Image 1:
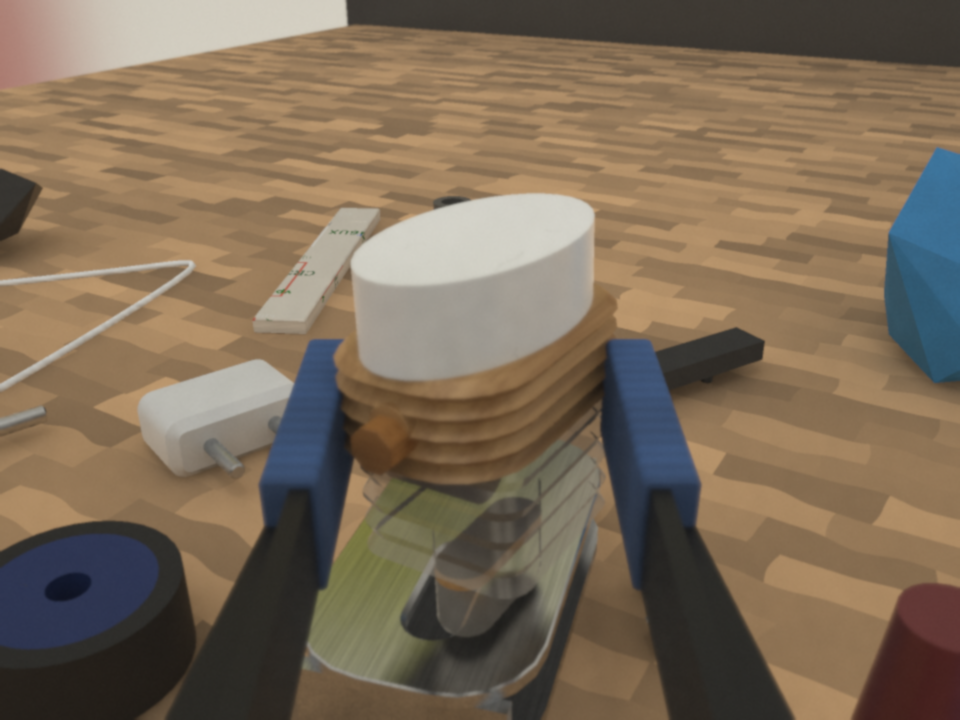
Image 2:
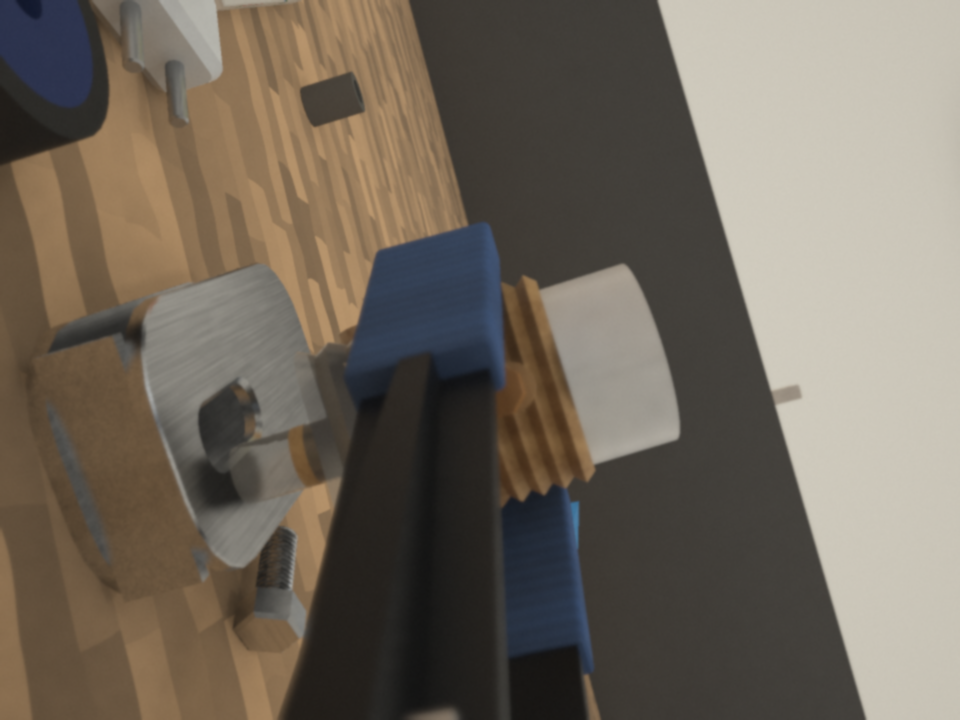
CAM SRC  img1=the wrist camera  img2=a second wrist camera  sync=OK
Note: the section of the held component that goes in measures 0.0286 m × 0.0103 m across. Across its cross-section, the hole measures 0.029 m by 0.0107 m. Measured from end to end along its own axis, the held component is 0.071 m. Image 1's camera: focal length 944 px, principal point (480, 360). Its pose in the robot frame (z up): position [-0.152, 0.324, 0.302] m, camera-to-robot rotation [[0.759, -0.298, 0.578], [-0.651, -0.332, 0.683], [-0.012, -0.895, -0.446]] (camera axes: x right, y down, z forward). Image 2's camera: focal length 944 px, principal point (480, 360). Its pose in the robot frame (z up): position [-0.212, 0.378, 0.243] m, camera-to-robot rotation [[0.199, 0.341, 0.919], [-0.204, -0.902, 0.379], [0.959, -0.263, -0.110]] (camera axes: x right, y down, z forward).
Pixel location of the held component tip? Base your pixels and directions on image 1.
(491, 592)

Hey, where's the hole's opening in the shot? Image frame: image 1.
(448, 586)

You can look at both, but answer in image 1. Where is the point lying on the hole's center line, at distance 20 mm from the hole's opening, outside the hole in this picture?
(446, 502)

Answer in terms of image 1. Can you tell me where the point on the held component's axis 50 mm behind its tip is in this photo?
(484, 353)

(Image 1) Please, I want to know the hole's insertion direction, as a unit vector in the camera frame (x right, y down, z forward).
[0.01, 0.90, 0.45]

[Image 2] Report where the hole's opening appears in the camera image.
(232, 422)

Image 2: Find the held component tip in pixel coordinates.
(259, 472)

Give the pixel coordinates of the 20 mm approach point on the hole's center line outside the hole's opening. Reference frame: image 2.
(338, 392)

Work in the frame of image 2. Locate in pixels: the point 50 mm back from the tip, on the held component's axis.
(529, 389)

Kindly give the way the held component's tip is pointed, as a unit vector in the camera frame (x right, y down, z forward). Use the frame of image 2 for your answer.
[-0.95, 0.30, 0.08]

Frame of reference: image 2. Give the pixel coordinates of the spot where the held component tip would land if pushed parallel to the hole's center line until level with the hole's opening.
(246, 476)

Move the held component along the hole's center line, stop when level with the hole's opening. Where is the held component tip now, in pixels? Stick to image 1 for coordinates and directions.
(491, 603)

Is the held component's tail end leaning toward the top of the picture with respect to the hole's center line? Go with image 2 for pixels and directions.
Yes

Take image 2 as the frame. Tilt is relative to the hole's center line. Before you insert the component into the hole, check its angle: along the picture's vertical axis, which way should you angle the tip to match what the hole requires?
Up

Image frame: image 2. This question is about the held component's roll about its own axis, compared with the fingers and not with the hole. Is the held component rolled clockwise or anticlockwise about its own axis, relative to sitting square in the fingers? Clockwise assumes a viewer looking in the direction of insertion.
Clockwise

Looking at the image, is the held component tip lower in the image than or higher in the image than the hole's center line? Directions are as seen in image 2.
Lower

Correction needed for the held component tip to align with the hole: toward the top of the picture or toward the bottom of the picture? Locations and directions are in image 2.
Up

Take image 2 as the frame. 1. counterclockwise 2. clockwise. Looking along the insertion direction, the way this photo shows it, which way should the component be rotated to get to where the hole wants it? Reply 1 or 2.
1

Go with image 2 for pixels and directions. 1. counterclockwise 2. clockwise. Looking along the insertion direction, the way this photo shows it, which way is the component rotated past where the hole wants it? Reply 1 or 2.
2

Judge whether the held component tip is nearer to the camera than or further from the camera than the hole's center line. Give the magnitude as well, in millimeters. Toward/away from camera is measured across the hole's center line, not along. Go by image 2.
Nearer, 1 mm

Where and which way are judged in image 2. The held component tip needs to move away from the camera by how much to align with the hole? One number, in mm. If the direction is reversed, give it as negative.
1

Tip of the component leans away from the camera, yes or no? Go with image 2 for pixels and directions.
No

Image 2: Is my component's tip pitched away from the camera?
No.
